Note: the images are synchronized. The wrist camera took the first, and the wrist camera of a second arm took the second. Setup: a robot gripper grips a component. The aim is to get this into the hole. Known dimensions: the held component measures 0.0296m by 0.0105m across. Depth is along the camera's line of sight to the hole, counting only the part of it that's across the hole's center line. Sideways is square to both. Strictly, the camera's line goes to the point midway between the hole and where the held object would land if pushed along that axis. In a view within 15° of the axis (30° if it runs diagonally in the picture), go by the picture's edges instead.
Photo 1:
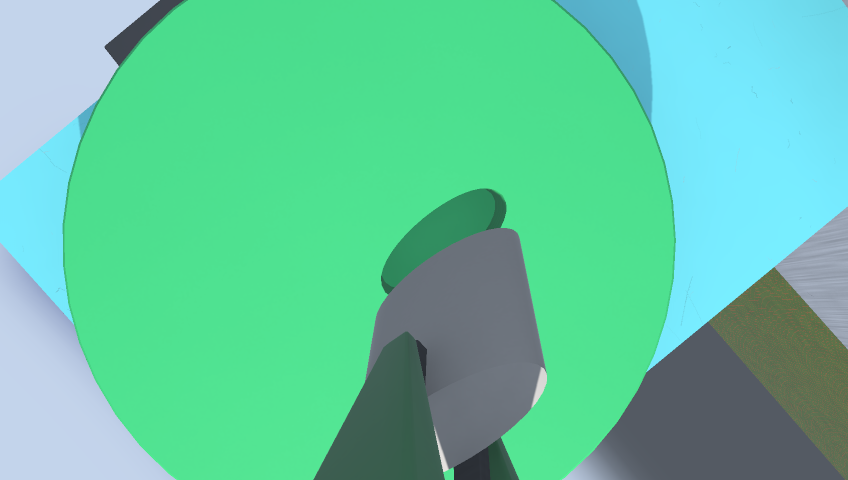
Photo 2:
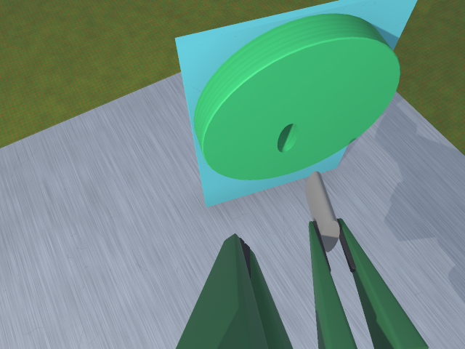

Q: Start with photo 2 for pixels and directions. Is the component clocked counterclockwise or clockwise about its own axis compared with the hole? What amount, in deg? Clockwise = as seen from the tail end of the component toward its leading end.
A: 0°

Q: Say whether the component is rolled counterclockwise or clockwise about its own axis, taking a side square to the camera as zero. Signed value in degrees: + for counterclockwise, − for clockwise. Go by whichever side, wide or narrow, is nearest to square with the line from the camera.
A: -17

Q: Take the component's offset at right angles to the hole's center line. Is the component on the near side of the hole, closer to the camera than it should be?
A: Yes

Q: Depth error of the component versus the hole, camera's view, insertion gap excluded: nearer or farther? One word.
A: nearer

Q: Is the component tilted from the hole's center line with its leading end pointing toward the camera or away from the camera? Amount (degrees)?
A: 20° away

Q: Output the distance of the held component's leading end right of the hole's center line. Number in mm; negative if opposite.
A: 1

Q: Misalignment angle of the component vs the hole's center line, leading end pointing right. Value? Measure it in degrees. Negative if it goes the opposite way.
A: 6

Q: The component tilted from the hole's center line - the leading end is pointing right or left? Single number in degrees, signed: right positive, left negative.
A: 6

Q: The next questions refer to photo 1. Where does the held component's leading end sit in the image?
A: (445, 282)

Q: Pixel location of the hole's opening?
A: (443, 243)

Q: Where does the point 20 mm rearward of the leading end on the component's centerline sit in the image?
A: (444, 349)

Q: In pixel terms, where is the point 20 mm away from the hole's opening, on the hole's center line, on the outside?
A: (452, 252)

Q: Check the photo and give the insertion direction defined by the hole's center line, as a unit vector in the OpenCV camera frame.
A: [-0.06, -0.07, 1.00]

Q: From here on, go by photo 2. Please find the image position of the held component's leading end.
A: (313, 188)

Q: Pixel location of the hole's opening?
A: (287, 138)

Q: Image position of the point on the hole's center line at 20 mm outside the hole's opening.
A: (299, 162)

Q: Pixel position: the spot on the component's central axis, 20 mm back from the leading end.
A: (321, 212)

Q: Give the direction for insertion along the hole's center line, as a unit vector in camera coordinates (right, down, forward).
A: [-0.31, -0.83, 0.46]

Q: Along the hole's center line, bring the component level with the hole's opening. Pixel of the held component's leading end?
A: (288, 135)

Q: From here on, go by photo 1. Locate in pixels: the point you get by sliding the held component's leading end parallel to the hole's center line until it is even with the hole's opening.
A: (429, 256)

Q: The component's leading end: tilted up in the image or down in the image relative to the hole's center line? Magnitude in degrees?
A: 21° up

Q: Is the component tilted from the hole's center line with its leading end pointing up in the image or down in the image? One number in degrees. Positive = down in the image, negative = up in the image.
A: -21

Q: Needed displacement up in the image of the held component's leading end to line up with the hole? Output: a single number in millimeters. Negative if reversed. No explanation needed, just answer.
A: 3
